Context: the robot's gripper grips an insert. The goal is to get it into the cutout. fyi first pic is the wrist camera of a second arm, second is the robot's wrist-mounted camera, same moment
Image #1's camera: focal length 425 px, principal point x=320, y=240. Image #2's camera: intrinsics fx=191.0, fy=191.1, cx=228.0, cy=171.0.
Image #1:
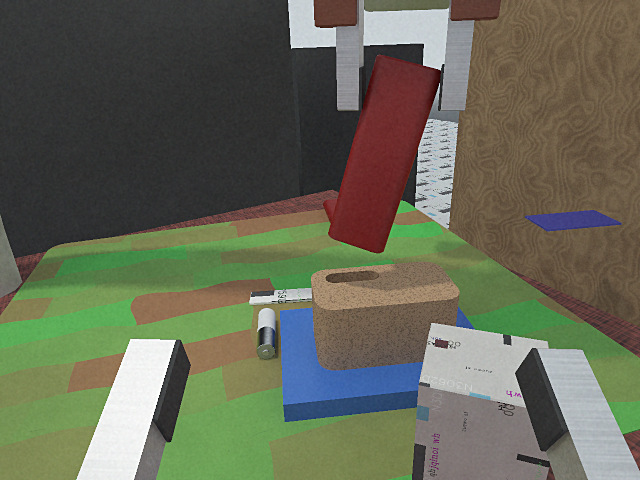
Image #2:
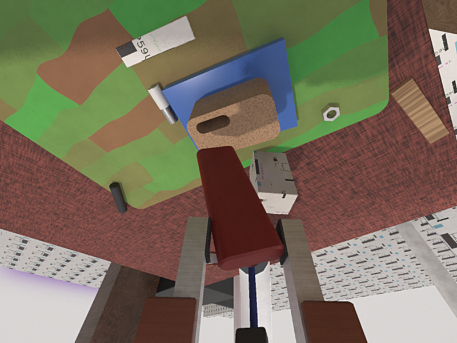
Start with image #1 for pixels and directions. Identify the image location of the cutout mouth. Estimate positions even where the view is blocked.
x=352, y=276
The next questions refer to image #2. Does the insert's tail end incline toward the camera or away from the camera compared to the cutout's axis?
Toward
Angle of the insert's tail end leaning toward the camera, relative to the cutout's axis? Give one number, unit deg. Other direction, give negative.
8
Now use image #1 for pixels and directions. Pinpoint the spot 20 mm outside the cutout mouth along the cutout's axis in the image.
x=352, y=251
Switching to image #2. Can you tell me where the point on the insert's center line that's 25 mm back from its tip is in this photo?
x=220, y=166
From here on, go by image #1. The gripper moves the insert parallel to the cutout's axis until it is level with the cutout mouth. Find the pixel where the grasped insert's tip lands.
x=355, y=286
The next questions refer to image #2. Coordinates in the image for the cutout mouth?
x=212, y=124
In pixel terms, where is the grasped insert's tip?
x=215, y=152
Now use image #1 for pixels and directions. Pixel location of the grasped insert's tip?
x=355, y=243
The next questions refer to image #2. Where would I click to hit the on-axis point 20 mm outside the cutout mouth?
x=211, y=134
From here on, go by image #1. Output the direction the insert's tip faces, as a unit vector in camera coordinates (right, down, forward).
[-0.24, 0.90, 0.37]
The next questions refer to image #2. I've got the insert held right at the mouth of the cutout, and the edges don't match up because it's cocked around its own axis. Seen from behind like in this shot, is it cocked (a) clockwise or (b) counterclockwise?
a
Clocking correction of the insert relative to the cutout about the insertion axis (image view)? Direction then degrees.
CCW 22 deg
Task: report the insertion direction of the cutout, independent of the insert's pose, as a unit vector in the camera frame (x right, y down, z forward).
[0.03, -0.69, 0.72]
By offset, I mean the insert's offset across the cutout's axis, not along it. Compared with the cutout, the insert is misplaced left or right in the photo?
Right
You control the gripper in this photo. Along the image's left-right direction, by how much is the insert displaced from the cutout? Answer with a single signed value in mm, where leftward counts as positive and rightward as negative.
-6.9 mm
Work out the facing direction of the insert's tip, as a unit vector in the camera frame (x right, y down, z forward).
[-0.24, -0.60, 0.77]
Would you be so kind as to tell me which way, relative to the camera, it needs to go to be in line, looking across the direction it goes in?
Toward the camera
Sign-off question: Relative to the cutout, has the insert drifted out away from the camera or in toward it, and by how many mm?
Out away from the camera, 11.8 mm
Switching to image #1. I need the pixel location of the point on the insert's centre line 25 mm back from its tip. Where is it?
x=365, y=208
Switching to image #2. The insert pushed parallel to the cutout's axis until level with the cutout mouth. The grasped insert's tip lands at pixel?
x=217, y=134
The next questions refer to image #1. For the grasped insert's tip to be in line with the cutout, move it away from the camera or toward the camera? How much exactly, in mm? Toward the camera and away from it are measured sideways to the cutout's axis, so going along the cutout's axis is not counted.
13.5 mm away
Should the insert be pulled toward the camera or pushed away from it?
pushed
